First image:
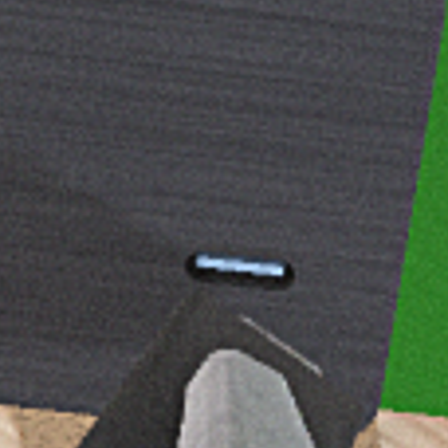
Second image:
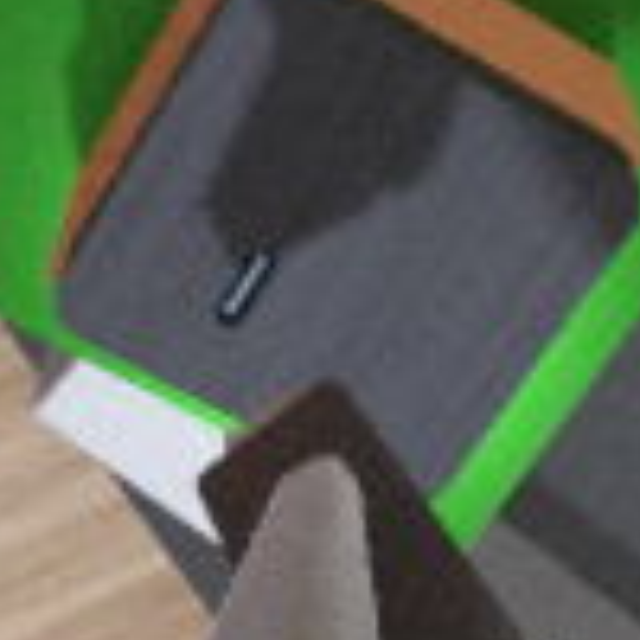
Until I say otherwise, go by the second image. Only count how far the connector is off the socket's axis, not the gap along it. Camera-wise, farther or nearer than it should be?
Farther
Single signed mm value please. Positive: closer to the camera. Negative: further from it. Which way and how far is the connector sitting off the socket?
-3.8
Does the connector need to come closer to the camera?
Yes.
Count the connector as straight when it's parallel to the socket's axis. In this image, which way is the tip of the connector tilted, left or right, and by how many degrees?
Left, 15 degrees
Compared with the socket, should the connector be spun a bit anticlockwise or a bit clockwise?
anticlockwise
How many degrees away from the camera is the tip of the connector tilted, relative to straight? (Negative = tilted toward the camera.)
5°
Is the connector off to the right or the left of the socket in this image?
The right
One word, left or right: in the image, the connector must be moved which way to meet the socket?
left
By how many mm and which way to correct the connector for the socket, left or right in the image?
2.5 mm left
